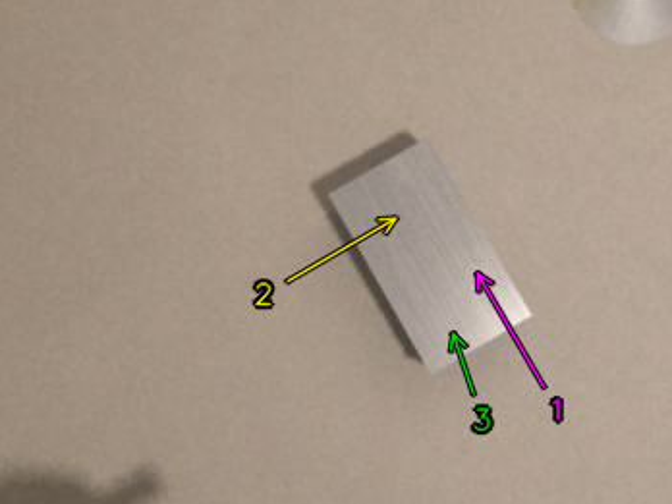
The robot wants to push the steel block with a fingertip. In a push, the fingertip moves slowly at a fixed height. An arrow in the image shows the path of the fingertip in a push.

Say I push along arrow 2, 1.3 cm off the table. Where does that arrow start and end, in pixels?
From (287, 281) to (395, 218)

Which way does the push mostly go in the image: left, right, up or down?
right

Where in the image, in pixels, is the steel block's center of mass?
(430, 256)

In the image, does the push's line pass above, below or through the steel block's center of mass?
Above it

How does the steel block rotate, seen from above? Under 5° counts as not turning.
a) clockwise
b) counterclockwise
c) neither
a
